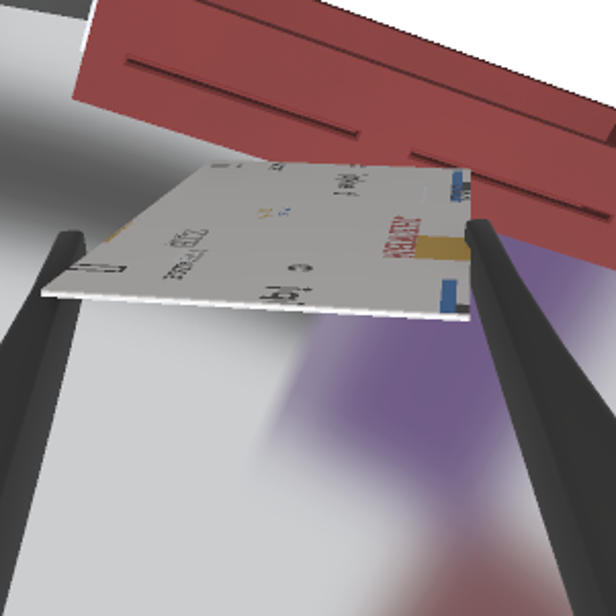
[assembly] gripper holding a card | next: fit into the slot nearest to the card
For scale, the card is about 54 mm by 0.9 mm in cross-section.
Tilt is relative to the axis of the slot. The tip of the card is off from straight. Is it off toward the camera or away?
away
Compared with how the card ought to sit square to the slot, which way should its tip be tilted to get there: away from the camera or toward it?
Toward it
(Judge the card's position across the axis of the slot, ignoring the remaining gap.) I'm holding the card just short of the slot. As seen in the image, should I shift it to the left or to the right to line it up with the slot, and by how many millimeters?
To the left, 18.7 mm
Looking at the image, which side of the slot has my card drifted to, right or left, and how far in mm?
Right, 18.7 mm
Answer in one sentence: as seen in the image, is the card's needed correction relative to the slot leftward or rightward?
Its needed correction is leftward.
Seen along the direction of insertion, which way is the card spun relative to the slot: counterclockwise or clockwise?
It's spun counterclockwise.
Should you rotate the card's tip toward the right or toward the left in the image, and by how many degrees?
Toward the left, 11°
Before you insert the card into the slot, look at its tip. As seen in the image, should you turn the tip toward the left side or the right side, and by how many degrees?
The left side, 11 degrees
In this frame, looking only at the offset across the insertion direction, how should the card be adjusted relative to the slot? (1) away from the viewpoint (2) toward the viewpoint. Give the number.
2
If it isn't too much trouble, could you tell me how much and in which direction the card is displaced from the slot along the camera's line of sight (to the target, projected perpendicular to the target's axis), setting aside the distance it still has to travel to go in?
5.9 mm away from the camera
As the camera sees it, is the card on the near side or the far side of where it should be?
the far side
